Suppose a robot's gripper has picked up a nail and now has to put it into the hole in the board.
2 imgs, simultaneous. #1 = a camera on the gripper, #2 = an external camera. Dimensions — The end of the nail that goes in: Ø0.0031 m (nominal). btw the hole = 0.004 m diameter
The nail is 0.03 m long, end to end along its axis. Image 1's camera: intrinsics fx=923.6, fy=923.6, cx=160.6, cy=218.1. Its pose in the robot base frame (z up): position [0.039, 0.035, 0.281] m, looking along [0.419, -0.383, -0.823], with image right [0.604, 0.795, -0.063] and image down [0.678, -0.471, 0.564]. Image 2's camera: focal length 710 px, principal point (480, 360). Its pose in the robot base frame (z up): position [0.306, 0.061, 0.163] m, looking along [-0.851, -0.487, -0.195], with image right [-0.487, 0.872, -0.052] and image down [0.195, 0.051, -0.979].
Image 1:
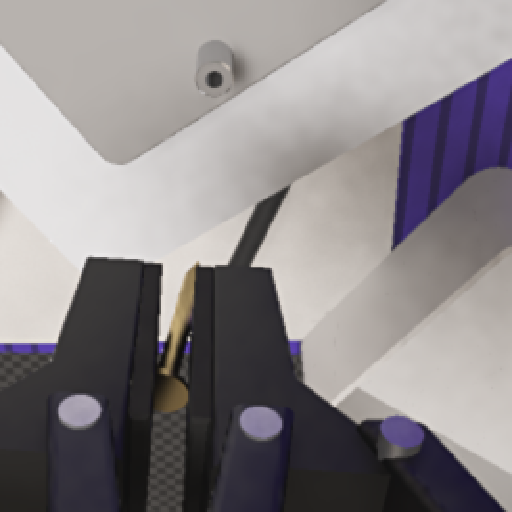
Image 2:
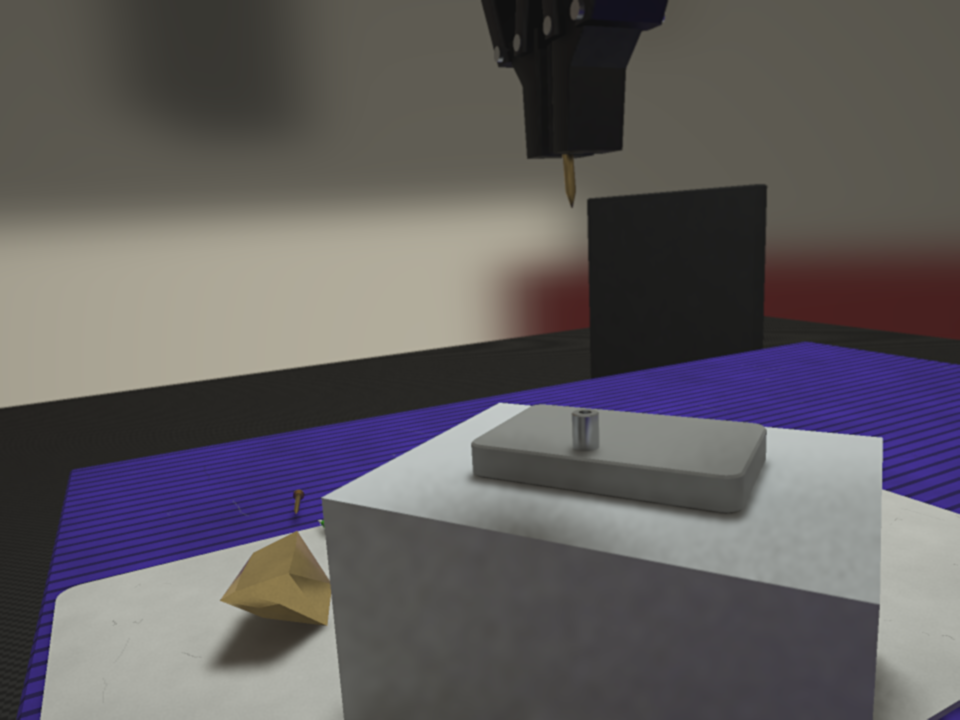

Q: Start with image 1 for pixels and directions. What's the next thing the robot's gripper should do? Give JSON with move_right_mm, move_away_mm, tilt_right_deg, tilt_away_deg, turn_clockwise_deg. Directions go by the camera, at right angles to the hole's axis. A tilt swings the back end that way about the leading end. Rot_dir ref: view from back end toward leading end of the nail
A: {"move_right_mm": 1.5, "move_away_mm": -1.9, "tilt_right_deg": 7, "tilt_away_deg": 1, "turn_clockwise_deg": 0}
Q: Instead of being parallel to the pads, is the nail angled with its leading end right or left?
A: Right
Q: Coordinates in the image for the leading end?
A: (198, 261)
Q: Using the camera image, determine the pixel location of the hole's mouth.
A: (214, 79)
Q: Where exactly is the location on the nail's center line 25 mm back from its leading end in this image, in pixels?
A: (169, 368)
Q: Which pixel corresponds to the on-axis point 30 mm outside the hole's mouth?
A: (211, 151)
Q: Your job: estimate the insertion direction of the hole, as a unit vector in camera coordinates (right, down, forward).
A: [0.06, -0.56, 0.82]
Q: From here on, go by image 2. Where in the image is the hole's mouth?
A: (585, 412)
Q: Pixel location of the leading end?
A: (572, 207)
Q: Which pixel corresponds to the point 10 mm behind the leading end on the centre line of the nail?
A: (569, 173)
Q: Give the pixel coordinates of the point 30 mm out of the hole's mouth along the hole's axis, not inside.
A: (582, 315)
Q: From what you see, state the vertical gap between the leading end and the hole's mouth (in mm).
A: 61.6 mm
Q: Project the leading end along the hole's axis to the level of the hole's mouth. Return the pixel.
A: (577, 411)
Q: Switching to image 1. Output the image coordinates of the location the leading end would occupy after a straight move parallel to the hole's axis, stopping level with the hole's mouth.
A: (206, 87)
